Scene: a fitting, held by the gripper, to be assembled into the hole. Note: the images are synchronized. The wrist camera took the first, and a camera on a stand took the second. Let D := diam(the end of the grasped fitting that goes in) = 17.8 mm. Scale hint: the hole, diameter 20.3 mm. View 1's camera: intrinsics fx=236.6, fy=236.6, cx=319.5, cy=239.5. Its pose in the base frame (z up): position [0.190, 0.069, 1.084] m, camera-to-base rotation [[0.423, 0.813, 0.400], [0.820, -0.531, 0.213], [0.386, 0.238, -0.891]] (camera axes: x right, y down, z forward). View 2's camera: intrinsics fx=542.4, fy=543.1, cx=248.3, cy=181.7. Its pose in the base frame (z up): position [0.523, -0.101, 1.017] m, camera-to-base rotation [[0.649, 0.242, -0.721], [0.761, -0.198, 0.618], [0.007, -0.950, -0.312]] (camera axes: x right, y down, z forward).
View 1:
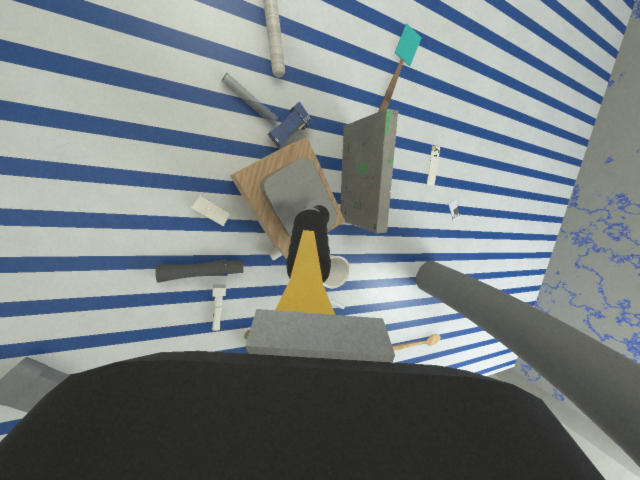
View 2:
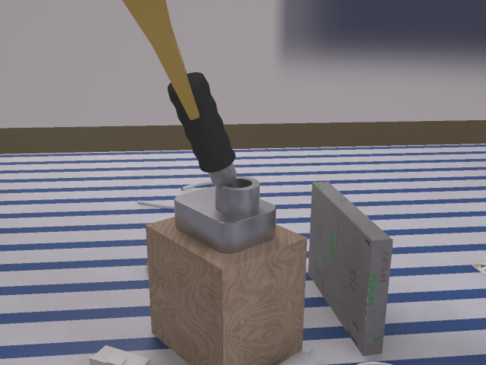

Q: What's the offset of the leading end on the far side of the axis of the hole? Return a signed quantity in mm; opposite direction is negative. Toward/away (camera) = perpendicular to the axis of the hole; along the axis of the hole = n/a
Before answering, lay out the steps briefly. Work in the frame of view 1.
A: View 1: leading end at (310, 217), hole at (318, 217)
View 2: leading end at (224, 178), hole at (237, 183)
Let g be the gap along the axis, d the offset away from view 1's camera, and s the offset downward in view 1
s ≈ 2.7 mm
In view 1 it looks -6.0 mm out along the axis: 0.41 g + 0.91 d - 0.02 s = -6.0
In view 2 it looks 3.3 mm out along the axis: 0.95 g - 0.07 d - 0.31 s = 3.3
Solving: g = 3.7 mm, d = -8.2 mm
=> -8.2
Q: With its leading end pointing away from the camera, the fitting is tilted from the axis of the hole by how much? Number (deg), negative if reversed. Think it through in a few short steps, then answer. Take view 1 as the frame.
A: Leading end at (310, 217)
20 mm back along its center line: (310, 227)
If it were straight, that would be at (320, 221)
The difference has a component of 5.7 px closer to the camera
At about 1.24 px/mm, that's 5.7 / 1.24 = 4.6 mm
Its tail end leans asin(4.6 / 20) = 13° that way, so its leading end points farther from the camera
=> +13
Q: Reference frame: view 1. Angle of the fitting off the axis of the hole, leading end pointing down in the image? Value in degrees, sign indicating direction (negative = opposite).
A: -21
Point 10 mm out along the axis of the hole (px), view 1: (323, 219)
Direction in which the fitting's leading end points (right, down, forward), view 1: [-0.02, -0.47, 0.88]
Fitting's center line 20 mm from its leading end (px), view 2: (214, 154)
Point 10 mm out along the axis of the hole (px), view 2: (237, 168)
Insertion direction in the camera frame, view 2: [-0.01, 0.95, 0.31]
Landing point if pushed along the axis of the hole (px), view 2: (224, 183)
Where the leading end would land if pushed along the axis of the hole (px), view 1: (308, 216)
